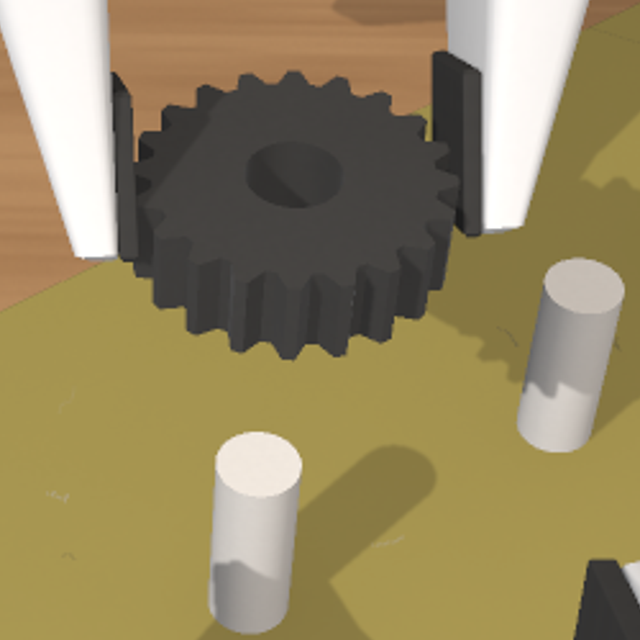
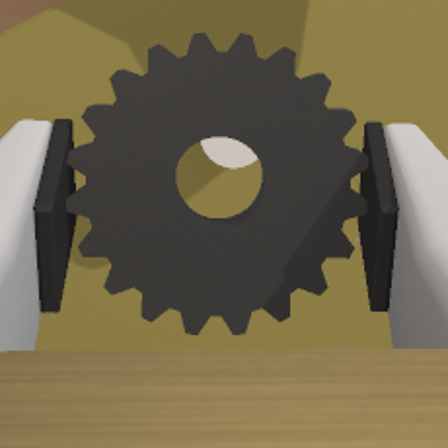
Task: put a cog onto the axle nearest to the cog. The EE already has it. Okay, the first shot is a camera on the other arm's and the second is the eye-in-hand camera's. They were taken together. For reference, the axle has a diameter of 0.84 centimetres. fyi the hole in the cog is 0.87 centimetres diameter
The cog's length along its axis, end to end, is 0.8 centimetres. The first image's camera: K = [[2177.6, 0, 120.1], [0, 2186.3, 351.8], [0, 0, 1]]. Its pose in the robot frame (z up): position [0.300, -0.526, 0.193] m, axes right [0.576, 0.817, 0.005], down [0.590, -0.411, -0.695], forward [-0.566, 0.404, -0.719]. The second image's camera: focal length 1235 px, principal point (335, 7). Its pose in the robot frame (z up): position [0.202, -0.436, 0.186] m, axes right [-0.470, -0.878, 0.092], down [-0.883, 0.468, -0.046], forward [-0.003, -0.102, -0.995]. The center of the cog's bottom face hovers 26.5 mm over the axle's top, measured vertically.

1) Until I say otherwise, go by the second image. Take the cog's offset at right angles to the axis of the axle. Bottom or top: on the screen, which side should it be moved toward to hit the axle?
top
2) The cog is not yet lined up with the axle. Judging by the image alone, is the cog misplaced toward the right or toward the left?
Toward the left
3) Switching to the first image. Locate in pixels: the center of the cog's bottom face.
(288, 245)
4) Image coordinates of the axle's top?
(258, 464)
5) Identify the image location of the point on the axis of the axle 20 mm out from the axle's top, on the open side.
(269, 319)
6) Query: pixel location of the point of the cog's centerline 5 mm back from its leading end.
(291, 203)
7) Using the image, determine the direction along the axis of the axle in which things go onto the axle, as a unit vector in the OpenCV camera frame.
[-0.01, 0.70, 0.72]
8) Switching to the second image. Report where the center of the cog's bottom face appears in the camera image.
(219, 175)
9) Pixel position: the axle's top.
(234, 133)
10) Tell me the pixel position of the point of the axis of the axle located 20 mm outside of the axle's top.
(236, 144)
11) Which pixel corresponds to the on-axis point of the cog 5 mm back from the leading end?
(219, 179)
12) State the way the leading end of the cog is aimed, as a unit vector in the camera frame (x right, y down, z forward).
[-0.09, 0.05, 0.99]
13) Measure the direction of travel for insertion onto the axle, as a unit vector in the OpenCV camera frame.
[-0.09, 0.05, 0.99]
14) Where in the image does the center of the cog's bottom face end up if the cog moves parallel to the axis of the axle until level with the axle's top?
(219, 156)
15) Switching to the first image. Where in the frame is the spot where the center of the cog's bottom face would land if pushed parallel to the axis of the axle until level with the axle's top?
(272, 441)
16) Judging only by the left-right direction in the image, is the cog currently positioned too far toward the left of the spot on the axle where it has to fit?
No
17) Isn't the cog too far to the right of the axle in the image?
Yes
